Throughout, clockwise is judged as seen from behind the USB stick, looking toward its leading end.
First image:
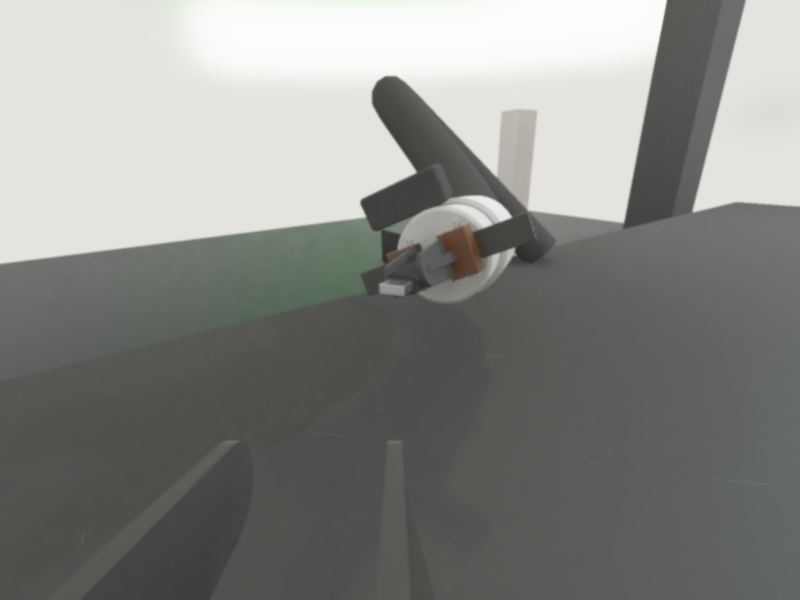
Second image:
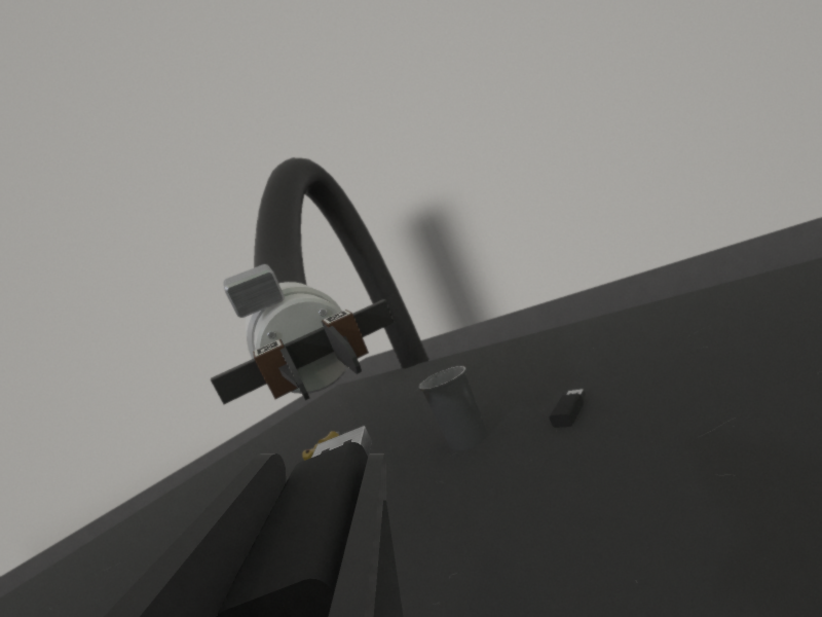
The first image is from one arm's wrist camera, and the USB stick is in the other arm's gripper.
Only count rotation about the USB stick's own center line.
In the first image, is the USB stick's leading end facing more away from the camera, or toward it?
Toward
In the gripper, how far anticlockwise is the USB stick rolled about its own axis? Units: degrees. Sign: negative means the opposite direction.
23
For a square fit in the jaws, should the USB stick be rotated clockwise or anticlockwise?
Clockwise
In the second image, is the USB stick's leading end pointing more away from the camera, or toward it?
Away
